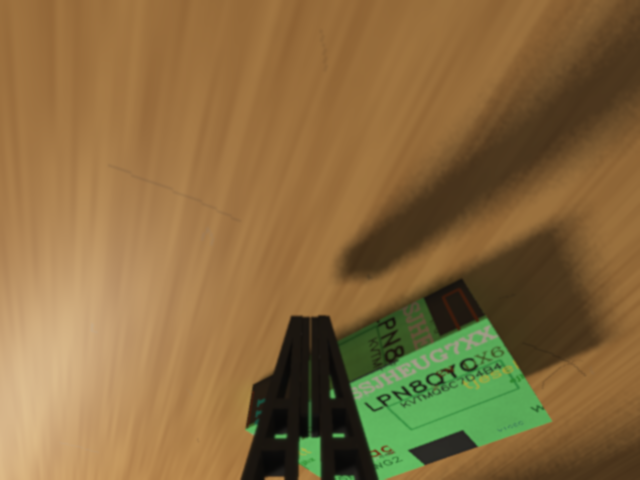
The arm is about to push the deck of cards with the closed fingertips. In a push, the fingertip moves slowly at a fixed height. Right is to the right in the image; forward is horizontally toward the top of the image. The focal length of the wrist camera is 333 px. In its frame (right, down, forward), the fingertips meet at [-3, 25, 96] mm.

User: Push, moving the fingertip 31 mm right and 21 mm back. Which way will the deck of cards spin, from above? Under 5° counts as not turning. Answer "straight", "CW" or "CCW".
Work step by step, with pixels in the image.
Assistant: The push goes from [310, 326] to [407, 371].
In the image, it goes mostly right.
The center of mass is at [394, 401]. Projected to the push's height, it's at [395, 407].
The push's line passes above the center of mass.
Pushing right, above the center of mass, turns it clockwise.
Answer: CW

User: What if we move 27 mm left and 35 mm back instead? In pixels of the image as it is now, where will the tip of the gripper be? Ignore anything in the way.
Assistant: [231, 400]

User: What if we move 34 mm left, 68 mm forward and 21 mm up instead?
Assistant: [30, 71]
